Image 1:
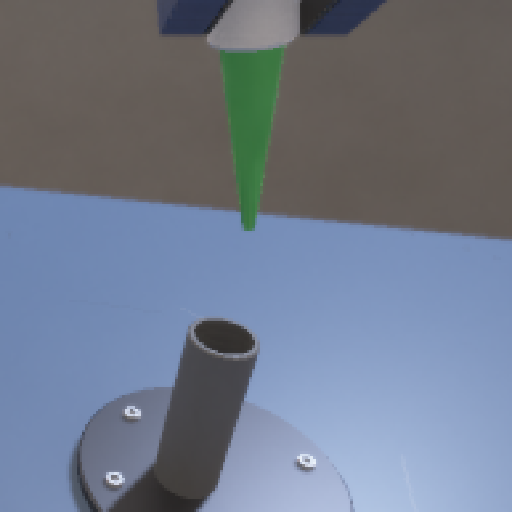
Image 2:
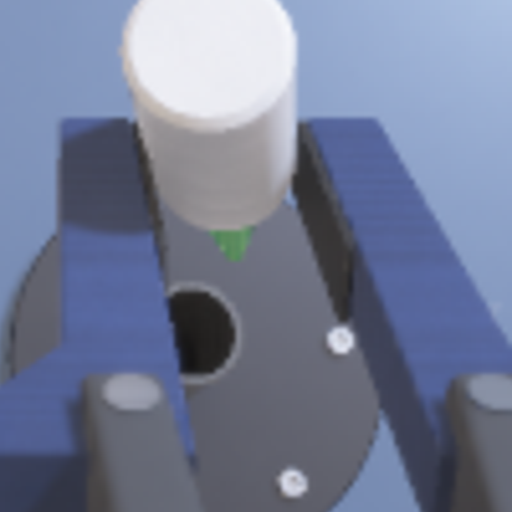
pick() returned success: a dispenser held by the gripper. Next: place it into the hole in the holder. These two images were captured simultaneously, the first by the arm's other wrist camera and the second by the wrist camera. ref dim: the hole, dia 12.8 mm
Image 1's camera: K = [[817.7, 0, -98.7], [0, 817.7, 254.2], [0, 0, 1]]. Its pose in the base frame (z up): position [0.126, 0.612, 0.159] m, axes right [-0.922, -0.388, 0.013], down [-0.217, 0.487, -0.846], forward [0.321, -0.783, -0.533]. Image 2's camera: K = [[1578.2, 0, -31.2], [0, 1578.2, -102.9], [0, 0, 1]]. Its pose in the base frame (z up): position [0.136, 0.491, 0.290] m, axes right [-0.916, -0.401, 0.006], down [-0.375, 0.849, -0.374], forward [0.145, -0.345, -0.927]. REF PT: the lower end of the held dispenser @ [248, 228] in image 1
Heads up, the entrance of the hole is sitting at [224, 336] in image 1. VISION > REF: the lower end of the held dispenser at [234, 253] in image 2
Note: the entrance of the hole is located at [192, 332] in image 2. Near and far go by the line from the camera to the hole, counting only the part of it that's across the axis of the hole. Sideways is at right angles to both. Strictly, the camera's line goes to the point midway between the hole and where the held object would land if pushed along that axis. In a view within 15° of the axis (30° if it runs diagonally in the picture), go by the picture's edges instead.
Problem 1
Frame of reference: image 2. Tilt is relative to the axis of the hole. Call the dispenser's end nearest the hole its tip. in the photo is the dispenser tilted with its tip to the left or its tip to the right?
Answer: right
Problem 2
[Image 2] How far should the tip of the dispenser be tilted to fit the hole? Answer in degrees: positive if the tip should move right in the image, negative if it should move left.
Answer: -11°
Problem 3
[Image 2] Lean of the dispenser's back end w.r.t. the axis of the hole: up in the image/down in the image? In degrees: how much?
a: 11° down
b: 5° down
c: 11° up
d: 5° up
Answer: d
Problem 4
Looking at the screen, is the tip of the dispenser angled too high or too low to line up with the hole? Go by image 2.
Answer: Too low
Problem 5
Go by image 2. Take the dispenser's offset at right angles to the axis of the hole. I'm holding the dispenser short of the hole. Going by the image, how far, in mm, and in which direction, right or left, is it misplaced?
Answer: 3 mm, right
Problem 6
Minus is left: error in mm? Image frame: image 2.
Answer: 3 mm
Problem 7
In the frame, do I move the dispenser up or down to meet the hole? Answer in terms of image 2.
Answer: down
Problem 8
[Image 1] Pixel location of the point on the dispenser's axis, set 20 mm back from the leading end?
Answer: [250, 141]
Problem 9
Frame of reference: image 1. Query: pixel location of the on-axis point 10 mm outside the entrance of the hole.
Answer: [234, 299]
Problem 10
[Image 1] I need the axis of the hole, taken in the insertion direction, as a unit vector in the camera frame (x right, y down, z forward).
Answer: [-0.01, 0.85, 0.53]
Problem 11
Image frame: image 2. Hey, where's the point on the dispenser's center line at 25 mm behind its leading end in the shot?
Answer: [227, 201]
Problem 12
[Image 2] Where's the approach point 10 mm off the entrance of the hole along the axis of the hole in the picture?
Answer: [202, 324]
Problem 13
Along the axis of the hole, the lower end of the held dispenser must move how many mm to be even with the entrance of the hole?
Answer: 23 mm
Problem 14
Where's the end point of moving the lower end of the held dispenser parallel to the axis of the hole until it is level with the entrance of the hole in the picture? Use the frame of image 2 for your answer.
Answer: [209, 278]
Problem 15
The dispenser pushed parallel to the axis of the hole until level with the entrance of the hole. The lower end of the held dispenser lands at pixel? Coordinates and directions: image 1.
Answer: [224, 315]
